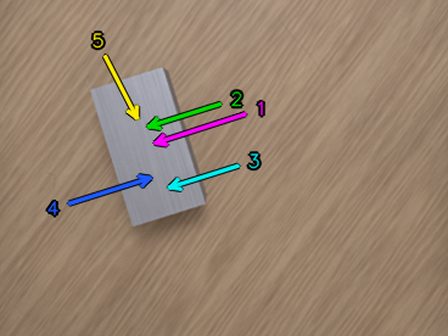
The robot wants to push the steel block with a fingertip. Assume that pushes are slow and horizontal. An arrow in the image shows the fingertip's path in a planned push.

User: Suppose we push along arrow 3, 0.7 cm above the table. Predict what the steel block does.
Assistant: It slides, and turns clockwise by about 35° (seen from above).
